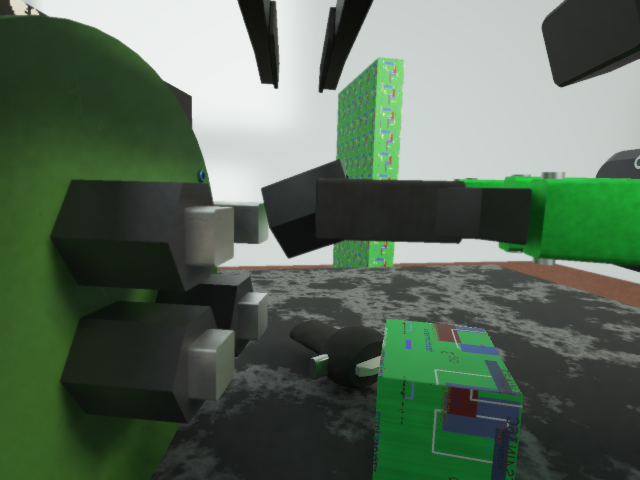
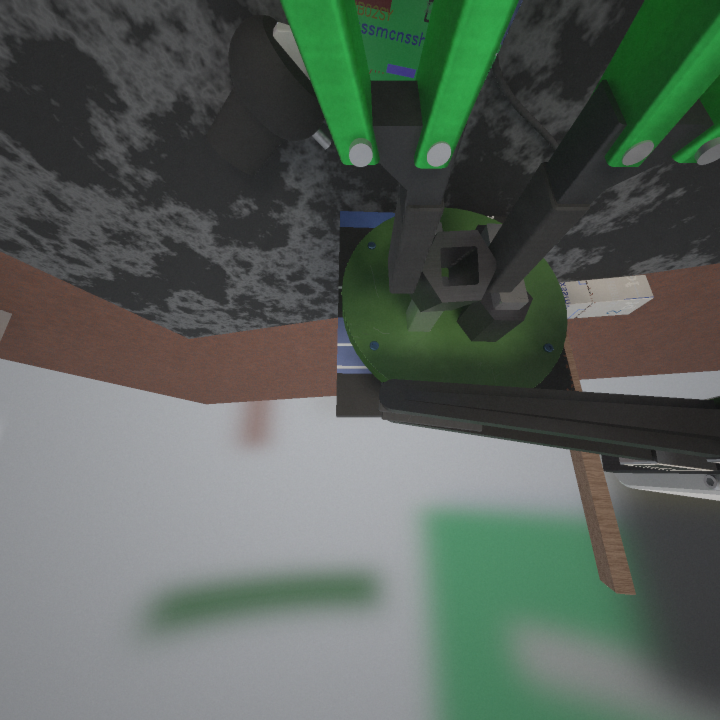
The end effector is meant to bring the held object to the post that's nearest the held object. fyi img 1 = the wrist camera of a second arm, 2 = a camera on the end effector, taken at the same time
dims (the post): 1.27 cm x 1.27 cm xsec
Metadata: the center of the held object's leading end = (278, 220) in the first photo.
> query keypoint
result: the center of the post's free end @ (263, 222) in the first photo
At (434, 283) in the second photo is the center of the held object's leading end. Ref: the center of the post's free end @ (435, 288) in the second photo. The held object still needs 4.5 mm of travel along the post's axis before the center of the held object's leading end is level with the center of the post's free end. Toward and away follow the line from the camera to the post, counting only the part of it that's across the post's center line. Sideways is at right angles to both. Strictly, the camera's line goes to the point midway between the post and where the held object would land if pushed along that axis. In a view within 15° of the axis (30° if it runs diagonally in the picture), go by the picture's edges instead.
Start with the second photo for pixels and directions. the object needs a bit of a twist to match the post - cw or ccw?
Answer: cw
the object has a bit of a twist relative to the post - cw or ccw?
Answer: ccw
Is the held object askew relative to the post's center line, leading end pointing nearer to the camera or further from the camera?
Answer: further
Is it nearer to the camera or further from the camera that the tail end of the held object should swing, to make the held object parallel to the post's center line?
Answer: further
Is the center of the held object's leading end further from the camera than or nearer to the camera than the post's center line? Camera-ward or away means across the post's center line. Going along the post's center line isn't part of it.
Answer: nearer
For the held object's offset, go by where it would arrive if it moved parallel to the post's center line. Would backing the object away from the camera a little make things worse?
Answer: No
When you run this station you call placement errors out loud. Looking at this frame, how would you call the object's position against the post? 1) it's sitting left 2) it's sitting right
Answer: 1
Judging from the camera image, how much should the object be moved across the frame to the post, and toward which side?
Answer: 1.6 mm toward the right
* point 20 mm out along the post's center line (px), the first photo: (324, 224)
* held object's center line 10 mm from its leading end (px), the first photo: (306, 210)
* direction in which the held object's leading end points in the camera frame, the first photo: [-0.93, 0.31, 0.17]
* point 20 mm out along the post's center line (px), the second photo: (451, 259)
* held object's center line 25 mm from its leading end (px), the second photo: (458, 267)
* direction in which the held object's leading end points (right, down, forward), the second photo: [-0.07, -0.04, 1.00]
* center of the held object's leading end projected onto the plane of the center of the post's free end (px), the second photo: (431, 289)
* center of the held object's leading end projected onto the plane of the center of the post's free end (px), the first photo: (265, 220)
